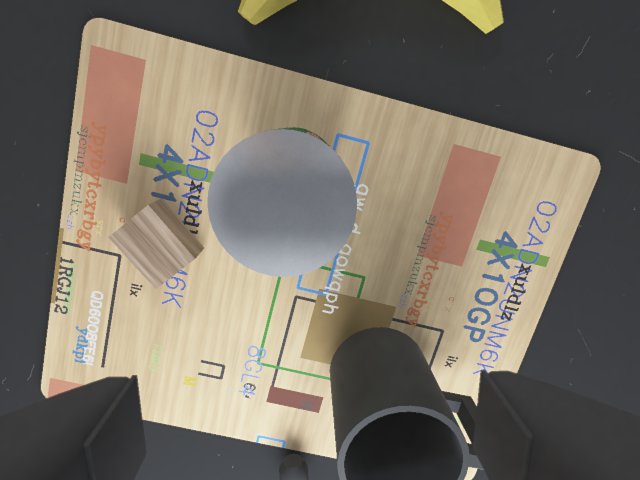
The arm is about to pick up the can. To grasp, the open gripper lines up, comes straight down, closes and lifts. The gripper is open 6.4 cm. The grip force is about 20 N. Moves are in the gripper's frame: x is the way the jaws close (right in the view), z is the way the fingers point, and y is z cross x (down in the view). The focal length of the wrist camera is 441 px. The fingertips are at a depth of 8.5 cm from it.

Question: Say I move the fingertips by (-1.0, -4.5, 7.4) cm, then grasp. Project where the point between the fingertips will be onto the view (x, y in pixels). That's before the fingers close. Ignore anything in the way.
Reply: (277, 151)

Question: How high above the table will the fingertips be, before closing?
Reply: 14.1 cm

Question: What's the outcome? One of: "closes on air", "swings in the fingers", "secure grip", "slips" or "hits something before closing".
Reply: closes on air

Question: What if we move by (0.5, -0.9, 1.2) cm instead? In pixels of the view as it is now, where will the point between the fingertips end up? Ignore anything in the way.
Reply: (331, 338)

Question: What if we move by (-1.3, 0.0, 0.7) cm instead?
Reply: (250, 391)

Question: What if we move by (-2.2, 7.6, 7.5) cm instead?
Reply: (255, 461)

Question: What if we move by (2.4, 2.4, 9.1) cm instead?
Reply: (369, 323)

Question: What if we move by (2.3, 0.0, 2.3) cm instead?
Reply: (404, 351)
